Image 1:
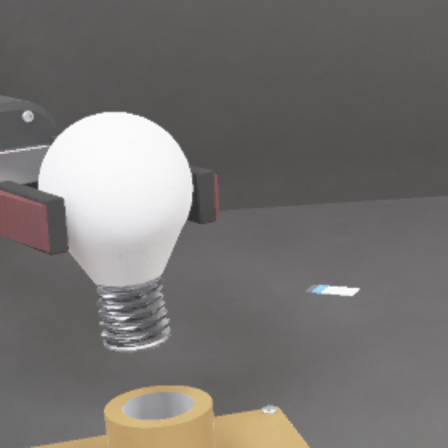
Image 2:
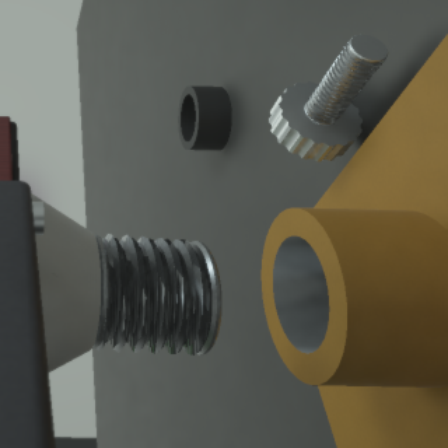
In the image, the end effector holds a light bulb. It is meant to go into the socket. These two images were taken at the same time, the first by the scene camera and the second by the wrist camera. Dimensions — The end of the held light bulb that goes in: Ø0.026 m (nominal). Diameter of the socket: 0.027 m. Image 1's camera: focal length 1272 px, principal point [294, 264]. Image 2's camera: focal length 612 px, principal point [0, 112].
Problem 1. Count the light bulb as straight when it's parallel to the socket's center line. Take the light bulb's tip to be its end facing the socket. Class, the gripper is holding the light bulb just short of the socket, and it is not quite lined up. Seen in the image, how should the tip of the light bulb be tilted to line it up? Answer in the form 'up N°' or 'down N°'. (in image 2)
up 2°
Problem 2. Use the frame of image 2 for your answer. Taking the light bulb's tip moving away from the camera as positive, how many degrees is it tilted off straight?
2°
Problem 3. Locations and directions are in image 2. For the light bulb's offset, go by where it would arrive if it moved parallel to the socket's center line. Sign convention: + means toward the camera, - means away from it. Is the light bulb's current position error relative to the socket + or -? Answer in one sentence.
The error is +.
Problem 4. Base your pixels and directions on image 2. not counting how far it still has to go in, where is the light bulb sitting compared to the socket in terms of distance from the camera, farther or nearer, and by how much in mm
nearer, 6.2 mm
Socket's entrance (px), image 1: [158, 405]
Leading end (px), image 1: [137, 340]
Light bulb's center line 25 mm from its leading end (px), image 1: [128, 277]
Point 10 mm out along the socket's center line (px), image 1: [156, 380]
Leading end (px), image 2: [201, 296]
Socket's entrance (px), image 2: [298, 293]
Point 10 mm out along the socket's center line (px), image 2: [257, 292]
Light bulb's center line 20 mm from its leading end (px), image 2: [115, 291]
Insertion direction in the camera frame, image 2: [1.00, 0.03, 0.01]
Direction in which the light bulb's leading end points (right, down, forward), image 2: [1.00, 0.07, 0.04]
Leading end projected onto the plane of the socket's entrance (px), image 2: [312, 299]
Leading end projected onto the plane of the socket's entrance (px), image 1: [143, 404]
